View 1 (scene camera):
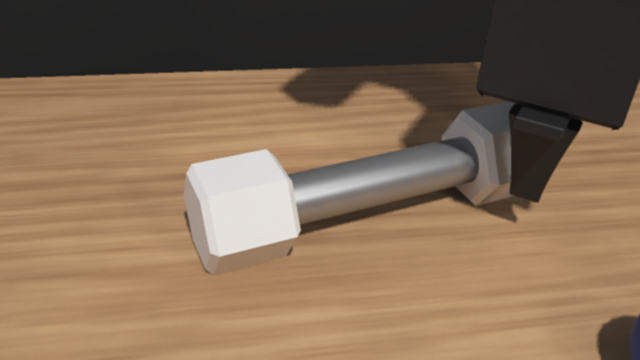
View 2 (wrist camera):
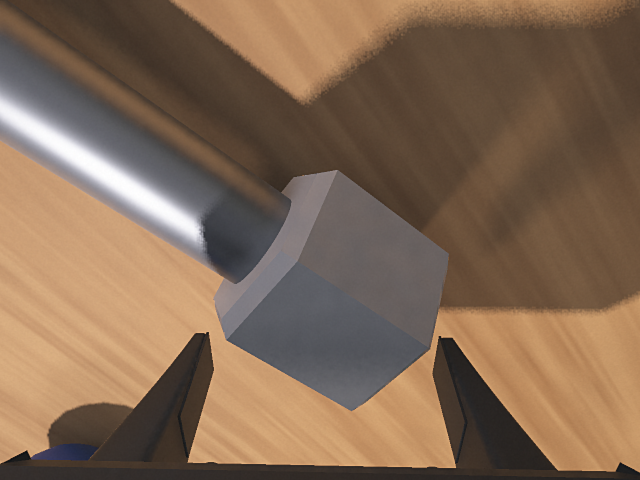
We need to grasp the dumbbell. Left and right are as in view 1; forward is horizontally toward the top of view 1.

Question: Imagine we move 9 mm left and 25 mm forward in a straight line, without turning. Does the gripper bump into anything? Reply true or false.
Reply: true
